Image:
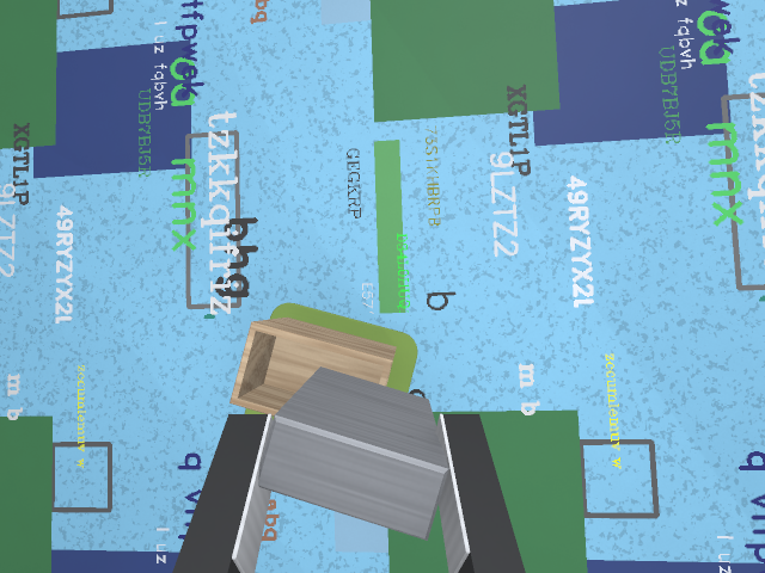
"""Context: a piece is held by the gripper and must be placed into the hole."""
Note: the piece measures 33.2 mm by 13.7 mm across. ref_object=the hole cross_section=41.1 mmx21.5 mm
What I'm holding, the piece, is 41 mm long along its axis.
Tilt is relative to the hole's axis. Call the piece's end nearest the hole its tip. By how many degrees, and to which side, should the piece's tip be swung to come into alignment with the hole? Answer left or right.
2 degrees, right
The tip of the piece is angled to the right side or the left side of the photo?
It is angled to the left side.
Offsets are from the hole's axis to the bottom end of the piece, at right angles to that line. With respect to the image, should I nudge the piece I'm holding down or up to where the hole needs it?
up
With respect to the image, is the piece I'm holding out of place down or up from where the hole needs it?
down
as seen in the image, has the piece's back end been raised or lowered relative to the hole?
it's been lowered.
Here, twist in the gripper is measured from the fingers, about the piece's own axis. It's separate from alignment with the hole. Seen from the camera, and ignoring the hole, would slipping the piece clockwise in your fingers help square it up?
No
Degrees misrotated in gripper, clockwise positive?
+15°
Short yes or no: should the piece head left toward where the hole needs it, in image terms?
Yes
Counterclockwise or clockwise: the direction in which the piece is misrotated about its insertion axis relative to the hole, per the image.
clockwise
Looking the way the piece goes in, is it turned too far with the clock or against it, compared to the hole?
With it
